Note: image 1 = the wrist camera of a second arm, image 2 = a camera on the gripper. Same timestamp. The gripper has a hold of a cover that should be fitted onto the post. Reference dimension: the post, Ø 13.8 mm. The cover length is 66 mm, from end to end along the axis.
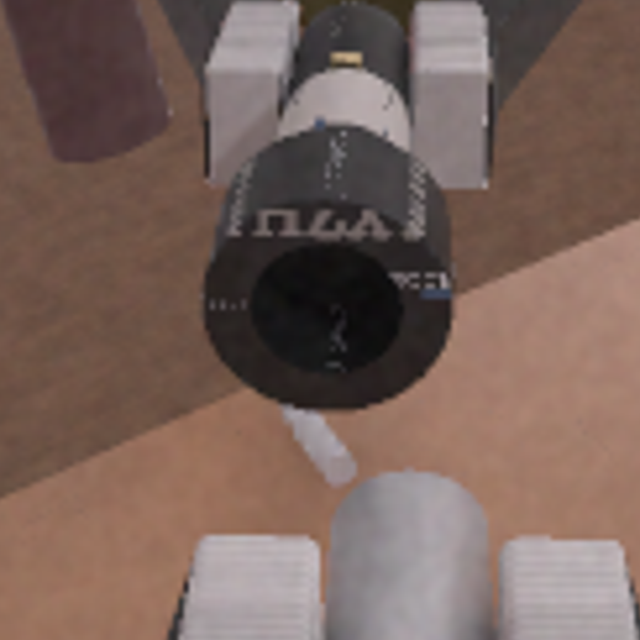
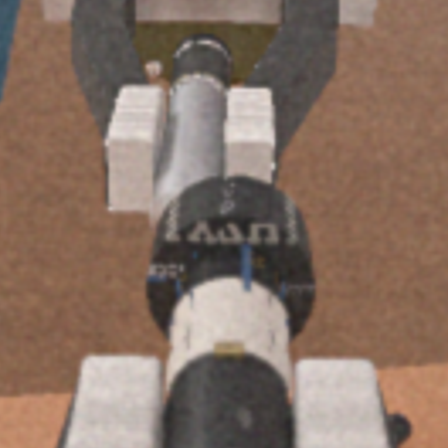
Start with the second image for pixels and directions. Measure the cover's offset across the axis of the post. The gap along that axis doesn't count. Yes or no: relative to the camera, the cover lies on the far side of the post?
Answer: No

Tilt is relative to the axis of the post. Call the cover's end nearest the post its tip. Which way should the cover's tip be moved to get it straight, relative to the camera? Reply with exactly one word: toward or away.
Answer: toward

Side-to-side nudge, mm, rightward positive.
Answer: -7.8 mm

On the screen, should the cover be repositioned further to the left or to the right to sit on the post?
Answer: It should be repositioned further to the left.
